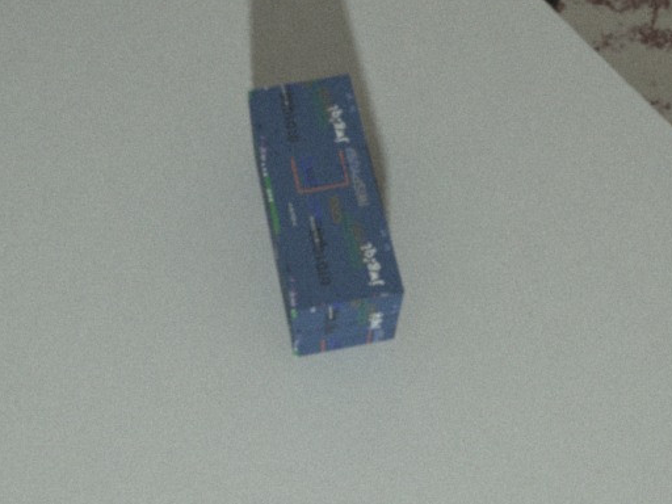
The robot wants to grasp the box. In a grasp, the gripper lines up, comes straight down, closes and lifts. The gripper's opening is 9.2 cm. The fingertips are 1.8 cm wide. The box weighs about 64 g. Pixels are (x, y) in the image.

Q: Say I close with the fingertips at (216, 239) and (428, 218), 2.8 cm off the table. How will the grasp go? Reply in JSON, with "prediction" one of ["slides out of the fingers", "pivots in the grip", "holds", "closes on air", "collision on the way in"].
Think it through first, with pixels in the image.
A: Way in: clear.
The fingers overlap it by 2.8 cm from their tips.
Width at the pads: 4.5 cm
Once gripped, the pads press on it about 5° from head-on.
Weight: about 64 g
Center of mass: (321, 216), 0.6 cm horizontally from the middle of where it's gripped
The pads can hold that.
Answer: {"prediction": "holds"}
